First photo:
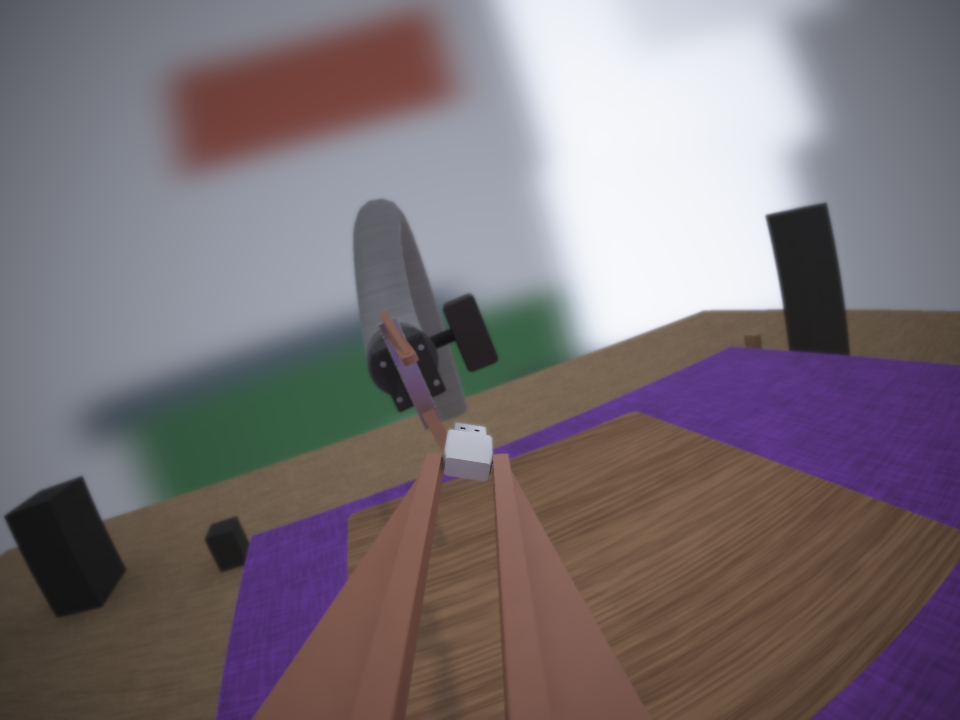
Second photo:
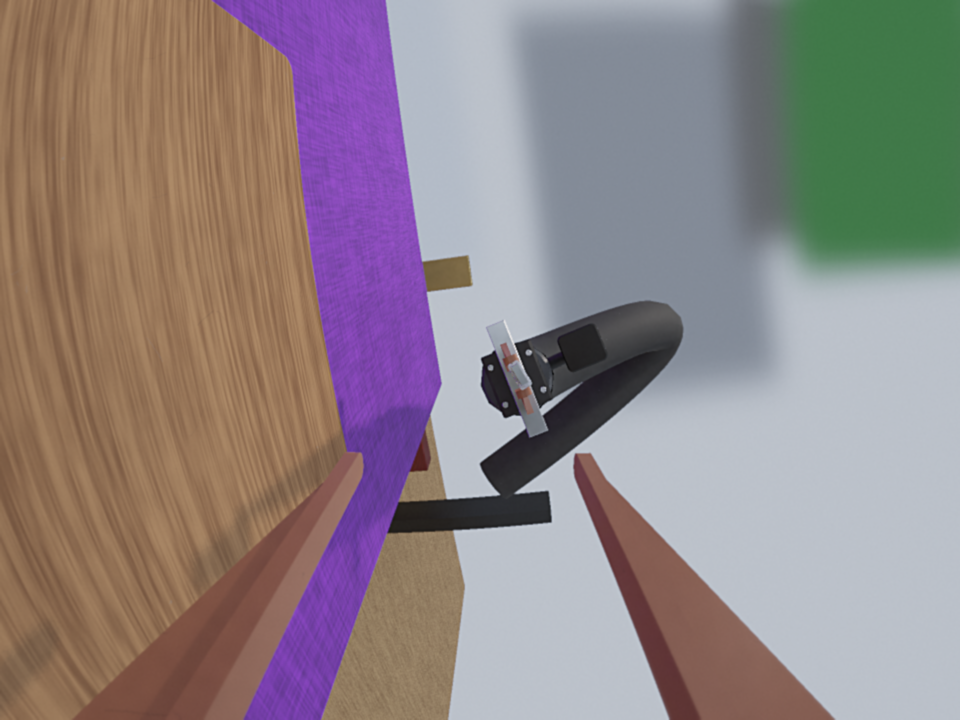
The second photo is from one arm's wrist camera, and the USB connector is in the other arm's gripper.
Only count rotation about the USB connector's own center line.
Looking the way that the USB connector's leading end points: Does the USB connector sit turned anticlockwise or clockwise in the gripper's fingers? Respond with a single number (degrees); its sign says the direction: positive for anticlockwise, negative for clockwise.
-10
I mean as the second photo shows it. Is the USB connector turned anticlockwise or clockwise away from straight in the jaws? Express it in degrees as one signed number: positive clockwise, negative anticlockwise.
-10
